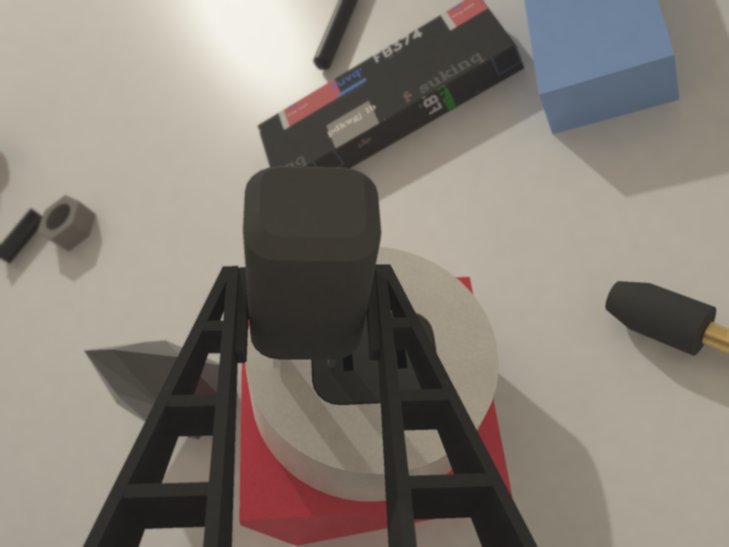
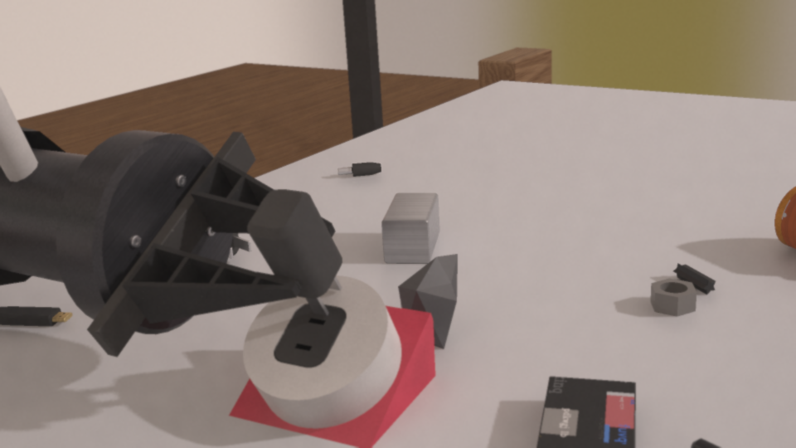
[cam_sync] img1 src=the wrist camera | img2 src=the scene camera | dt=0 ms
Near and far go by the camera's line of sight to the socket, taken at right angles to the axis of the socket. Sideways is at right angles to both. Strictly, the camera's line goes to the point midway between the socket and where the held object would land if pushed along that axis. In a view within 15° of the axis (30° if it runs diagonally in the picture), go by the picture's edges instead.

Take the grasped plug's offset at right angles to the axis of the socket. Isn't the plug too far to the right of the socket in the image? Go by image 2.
Yes
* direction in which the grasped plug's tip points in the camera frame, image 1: [-0.09, 0.56, 0.83]
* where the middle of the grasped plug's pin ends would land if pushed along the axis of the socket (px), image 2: (328,301)
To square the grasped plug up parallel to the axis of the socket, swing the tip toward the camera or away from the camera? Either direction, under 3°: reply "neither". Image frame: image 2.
neither
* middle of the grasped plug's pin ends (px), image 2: (328,300)
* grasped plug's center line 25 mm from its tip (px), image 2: (307,263)
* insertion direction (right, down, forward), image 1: [-0.05, 0.56, 0.83]
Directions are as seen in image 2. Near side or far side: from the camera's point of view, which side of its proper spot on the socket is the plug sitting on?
Far side
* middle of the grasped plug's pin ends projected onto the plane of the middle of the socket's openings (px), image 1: (303,356)
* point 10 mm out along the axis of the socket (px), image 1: (377,335)
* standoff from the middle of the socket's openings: 0 mm
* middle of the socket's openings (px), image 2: (310,334)
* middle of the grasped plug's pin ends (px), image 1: (303,356)
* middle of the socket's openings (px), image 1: (374,355)
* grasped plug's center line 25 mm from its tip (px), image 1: (307,300)
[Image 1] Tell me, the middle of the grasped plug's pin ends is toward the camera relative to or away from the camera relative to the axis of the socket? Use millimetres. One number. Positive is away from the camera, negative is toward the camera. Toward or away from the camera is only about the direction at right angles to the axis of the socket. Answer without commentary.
-1
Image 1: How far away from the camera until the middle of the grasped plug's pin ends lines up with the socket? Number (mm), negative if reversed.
1
